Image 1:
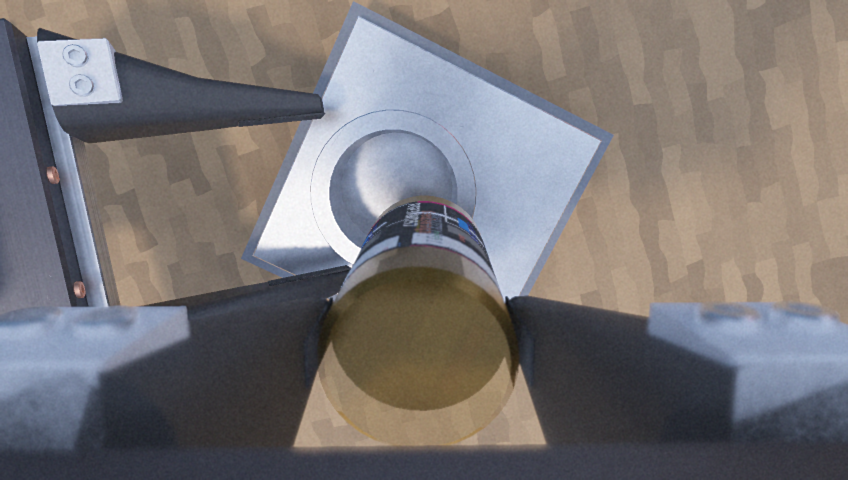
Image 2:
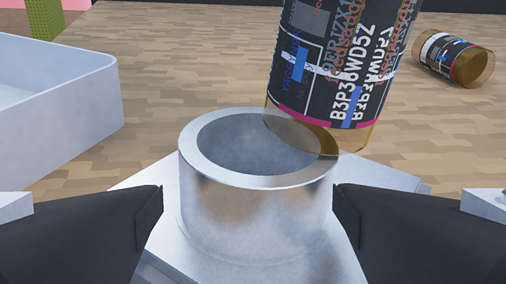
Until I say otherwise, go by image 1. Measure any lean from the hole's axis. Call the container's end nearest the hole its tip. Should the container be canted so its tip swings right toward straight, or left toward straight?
Left

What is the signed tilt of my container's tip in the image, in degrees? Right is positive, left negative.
2°

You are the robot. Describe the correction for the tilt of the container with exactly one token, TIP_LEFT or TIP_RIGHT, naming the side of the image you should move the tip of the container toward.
TIP_LEFT

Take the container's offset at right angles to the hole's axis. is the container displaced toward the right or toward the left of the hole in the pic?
toward the right

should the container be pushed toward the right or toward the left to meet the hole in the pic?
toward the left

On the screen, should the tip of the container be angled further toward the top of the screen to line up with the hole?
No

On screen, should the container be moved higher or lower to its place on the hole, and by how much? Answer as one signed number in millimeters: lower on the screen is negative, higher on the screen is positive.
+20.1 mm

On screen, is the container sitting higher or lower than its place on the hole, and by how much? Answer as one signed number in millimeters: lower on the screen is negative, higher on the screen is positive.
-20.1 mm

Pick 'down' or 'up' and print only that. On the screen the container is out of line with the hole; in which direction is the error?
down
